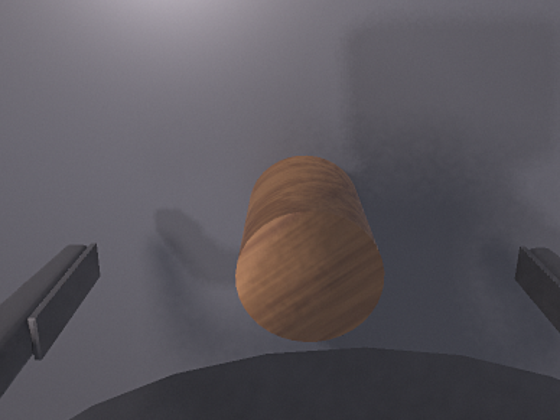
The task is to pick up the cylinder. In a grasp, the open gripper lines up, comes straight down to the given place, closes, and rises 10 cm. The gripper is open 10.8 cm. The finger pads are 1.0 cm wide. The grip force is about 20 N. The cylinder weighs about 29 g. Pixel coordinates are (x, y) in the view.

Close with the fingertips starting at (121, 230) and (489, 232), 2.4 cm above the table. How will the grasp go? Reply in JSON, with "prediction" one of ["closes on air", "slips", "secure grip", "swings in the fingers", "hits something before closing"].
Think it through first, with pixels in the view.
Way in: clear.
The fingers overlap it by 1.9 cm from their tips.
Width at the pads: 3.7 cm
Once gripped, the pads press on it head-on.
Weight: about 29 g
Center of mass: (306, 237), 0.4 cm horizontally from the middle of where it's gripped
The pads can hold that.
Answer: {"prediction": "secure grip"}
